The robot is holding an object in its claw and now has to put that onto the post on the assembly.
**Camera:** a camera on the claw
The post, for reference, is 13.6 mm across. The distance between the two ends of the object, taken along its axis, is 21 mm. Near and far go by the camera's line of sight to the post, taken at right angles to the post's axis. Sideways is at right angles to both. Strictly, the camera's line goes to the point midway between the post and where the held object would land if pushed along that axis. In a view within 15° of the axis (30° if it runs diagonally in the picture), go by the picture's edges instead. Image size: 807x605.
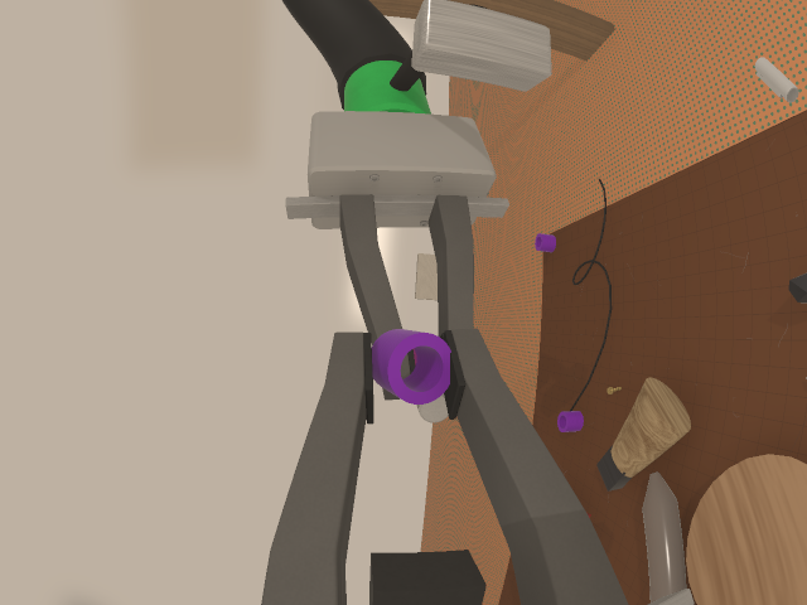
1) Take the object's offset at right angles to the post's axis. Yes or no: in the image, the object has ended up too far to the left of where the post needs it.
Yes

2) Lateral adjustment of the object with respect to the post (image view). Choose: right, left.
Right

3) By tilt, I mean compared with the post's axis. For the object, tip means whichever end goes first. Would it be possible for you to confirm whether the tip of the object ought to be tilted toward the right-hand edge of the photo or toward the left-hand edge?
It ought to be tilted toward the right-hand edge.

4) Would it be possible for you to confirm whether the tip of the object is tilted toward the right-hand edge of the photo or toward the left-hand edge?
It is tilted toward the left-hand edge.

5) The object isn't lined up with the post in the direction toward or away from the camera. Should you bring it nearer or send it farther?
Farther

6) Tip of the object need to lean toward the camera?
Yes

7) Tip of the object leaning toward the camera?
No

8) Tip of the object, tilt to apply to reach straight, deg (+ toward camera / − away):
3°
